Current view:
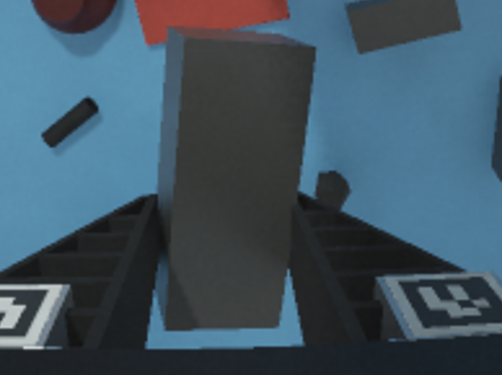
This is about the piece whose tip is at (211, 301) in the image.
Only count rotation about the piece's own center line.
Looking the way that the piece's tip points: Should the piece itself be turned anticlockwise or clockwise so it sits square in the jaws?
clockwise
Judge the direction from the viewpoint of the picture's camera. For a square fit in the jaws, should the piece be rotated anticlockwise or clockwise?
clockwise
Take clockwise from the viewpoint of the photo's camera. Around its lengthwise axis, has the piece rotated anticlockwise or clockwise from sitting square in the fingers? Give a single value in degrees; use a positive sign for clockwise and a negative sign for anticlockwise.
-11
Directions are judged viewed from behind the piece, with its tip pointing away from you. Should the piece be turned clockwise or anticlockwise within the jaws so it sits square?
clockwise
